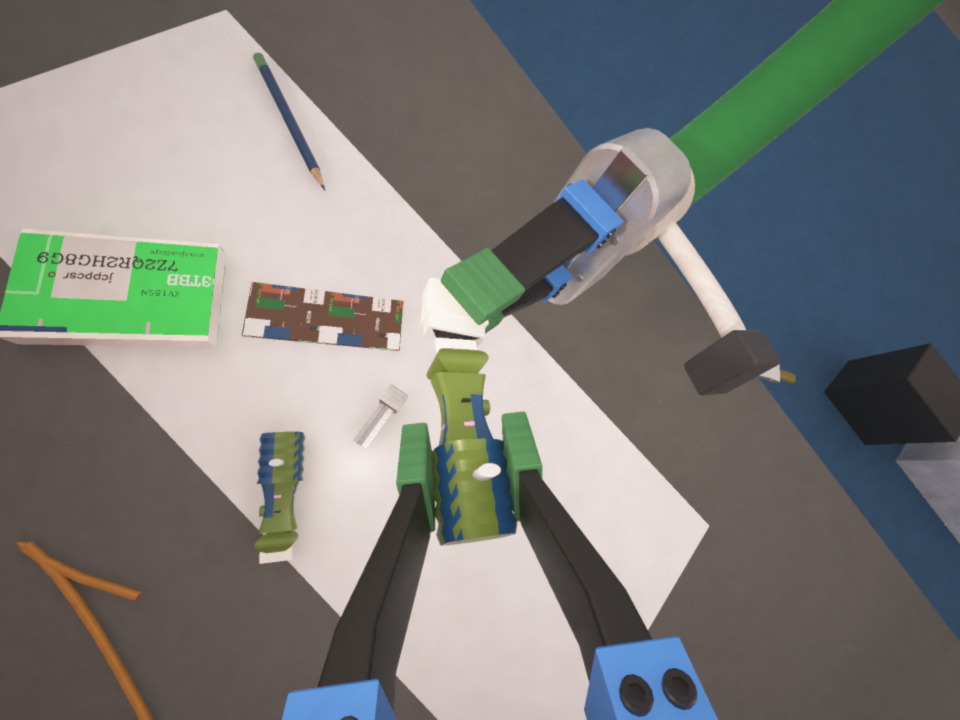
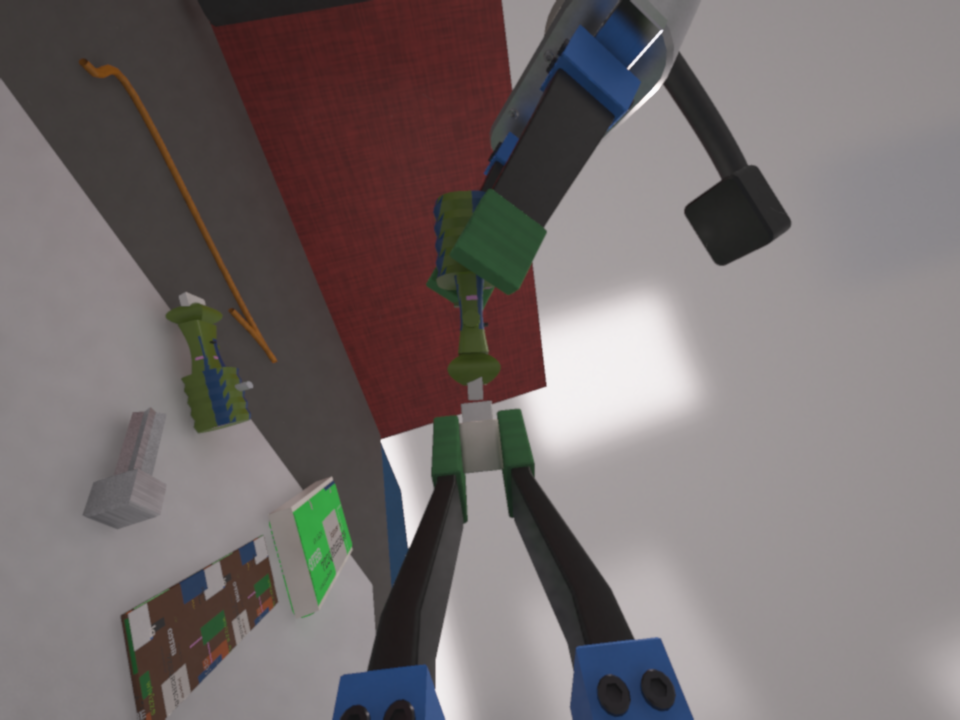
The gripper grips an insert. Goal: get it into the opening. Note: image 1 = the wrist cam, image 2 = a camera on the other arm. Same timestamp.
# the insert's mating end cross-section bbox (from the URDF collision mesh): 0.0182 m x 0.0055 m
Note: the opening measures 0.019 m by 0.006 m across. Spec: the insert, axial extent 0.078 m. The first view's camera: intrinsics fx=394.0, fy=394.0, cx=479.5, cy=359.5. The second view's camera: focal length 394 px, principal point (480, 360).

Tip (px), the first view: (453, 342)
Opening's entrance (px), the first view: (454, 337)
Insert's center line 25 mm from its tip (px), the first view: (460, 395)
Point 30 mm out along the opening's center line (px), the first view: (451, 402)
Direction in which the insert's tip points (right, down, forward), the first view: [-0.14, -0.88, 0.45]
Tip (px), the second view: (475, 399)
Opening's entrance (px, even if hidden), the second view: (476, 405)
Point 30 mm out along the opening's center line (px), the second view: (468, 331)
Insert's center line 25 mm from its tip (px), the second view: (472, 336)
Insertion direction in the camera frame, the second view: [0.11, 0.97, -0.20]
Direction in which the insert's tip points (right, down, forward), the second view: [0.05, 1.00, -0.08]
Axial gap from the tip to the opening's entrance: 2.4 mm
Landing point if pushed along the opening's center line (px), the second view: (476, 405)
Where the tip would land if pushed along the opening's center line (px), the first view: (454, 337)
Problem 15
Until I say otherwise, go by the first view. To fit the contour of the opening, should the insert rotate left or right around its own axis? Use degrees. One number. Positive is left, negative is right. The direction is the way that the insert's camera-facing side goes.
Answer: 0
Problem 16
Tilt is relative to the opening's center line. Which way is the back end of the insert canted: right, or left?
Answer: It's canted right.
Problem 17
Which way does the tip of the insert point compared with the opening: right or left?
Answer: Left
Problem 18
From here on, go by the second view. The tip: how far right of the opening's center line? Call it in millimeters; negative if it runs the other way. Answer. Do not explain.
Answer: 0.0
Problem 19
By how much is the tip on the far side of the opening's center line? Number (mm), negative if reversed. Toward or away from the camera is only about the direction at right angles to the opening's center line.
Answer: 0.0
